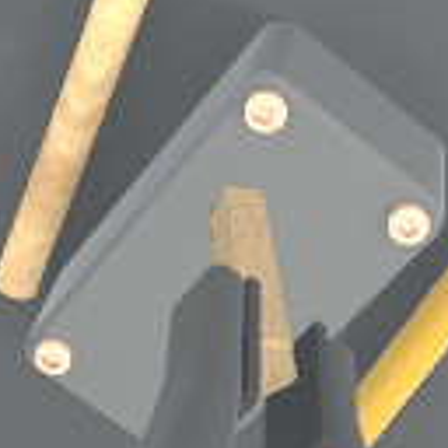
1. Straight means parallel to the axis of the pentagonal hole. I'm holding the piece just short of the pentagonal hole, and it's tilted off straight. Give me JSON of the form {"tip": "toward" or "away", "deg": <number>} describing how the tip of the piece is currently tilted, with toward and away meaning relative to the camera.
{"tip": "away", "deg": 5.8}

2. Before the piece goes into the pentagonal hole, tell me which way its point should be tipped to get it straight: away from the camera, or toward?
Toward

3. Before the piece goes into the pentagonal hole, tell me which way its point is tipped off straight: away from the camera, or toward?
Away

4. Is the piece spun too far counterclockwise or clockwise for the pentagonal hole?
Clockwise

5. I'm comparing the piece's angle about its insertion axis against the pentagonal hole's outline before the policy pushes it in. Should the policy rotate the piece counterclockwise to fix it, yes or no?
Yes.

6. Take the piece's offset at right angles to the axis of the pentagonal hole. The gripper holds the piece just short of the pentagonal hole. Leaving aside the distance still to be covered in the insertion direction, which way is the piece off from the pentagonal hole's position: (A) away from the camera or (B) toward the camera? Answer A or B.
B

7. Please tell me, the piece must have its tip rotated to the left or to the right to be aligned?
To the right.

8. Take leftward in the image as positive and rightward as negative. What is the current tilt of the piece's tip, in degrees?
9.7°
